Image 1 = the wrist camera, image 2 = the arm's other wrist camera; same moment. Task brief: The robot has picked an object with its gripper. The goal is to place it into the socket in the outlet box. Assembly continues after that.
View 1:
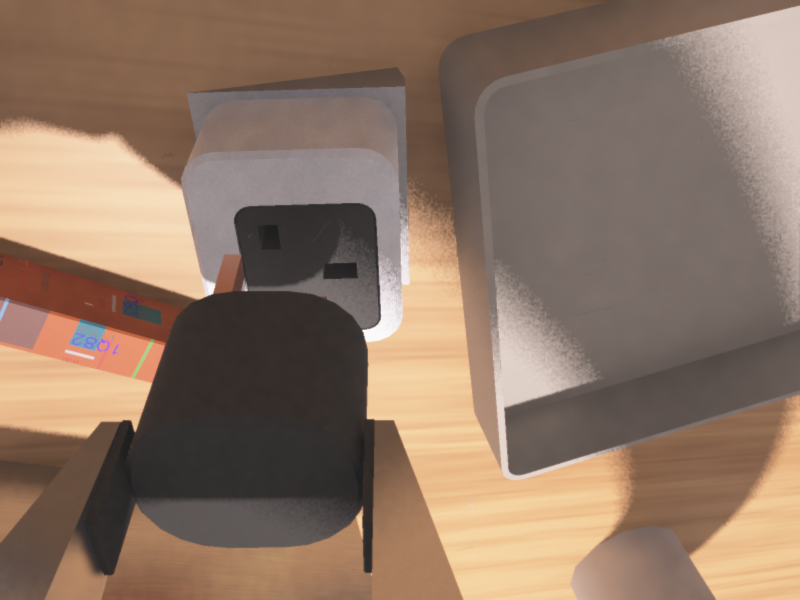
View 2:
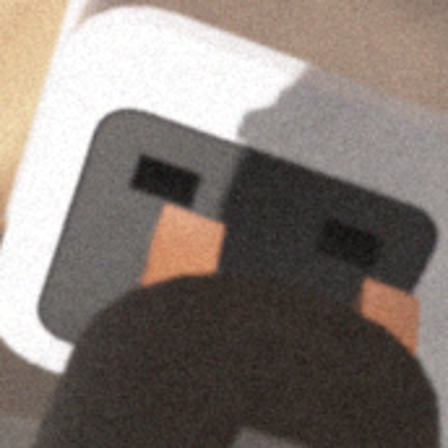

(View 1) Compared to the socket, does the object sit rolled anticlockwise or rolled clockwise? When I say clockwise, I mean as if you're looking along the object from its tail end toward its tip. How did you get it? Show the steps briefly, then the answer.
Across its tip, its midline runs from (232, 301) to (327, 301)
Matched to the socket, that would run from (232, 303) to (327, 300)
So it's rolled about 2° clockwise
Answer: Clockwise
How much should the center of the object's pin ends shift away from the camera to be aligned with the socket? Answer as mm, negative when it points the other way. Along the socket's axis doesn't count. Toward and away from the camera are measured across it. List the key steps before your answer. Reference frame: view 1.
View 1: tip at (279, 301), socket at (311, 271)
View 2: tip at (258, 328), socket at (234, 276)
Let g be the gap along the axis, d the offset away from view 1's camera, and s the offset to the right in view 1
s ≈ -6.6 mm
In view 1 it looks 8.2 mm out along the axis: 0.59 g + 0.81 d + 0.02 s = 8.2
In view 2 it looks 5.0 mm out along the axis: 0.6 g - 0.29 d + 0.75 s = 5.0
Solving: g = 15.9 mm, d = -1.3 mm
Answer: +1.3
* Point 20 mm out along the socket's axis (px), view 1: (304, 320)
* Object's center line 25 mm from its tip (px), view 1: (267, 372)
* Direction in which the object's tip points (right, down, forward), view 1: [-0.02, -0.61, 0.79]
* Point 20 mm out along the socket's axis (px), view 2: (210, 383)
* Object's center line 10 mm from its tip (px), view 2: (247, 387)
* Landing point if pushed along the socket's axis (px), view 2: (274, 244)
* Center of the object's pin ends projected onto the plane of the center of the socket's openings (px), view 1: (286, 263)
